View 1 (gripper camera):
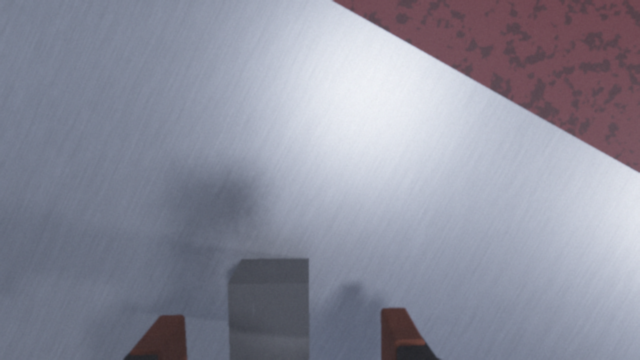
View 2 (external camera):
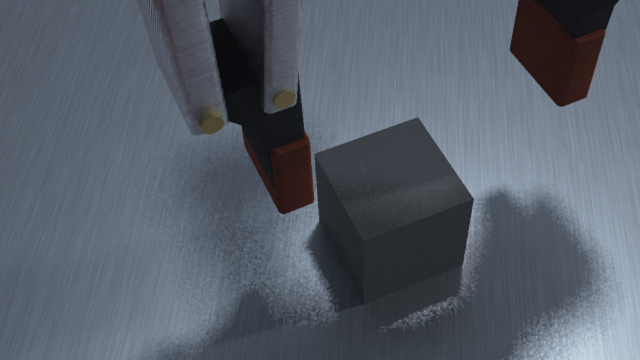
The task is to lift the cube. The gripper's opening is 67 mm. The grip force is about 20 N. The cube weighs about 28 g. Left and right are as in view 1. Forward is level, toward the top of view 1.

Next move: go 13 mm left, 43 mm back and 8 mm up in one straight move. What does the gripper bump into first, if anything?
Nothing
